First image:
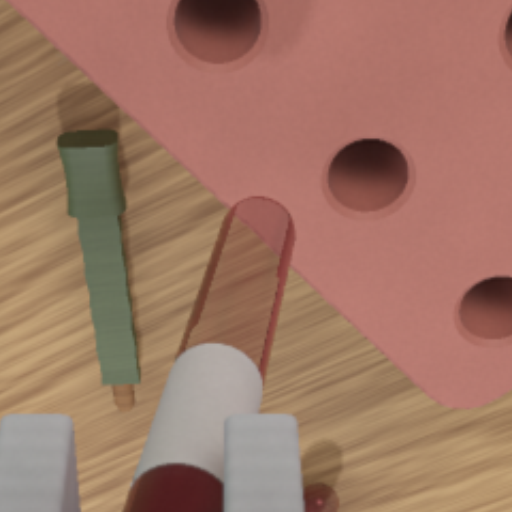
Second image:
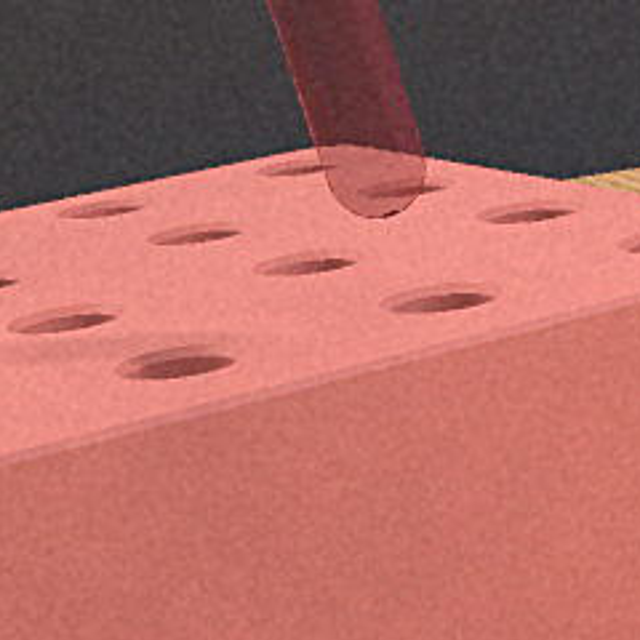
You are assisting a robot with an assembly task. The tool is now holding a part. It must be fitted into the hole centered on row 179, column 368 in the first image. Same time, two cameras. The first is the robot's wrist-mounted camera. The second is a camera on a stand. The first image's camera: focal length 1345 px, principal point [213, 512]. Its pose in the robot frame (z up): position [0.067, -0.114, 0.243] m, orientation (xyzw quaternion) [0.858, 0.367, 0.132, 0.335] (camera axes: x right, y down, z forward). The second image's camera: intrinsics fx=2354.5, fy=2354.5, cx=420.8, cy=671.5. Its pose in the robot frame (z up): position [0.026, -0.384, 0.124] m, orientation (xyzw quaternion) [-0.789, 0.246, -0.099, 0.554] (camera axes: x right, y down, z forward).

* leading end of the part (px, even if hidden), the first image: [261, 221]
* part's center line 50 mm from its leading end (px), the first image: [213, 392]
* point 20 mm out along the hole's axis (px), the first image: [378, 253]
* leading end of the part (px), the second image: [390, 214]
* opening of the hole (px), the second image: [441, 297]
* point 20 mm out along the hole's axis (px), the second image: [419, 109]
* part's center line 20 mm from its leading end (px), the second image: [327, 18]
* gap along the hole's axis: 12 mm
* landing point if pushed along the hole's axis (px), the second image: [405, 334]
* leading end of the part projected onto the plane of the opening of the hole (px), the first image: [261, 177]
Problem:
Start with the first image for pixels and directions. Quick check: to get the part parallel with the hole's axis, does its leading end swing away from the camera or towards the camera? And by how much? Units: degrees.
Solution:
towards, 10°
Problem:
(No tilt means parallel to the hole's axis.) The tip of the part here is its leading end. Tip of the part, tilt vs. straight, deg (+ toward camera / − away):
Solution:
-10°
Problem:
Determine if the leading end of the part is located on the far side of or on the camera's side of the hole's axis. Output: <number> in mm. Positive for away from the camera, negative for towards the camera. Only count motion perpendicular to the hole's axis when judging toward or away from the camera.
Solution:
-2
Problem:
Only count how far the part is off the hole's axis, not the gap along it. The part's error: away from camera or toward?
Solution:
Toward the camera.
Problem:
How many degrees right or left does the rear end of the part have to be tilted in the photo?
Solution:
5° right.
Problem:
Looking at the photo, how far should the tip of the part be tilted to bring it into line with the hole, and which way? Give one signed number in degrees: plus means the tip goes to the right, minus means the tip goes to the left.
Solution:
-5°
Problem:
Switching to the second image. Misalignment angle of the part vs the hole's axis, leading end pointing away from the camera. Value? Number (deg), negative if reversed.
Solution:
4
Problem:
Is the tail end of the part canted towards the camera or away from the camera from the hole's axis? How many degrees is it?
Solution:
towards, 4°
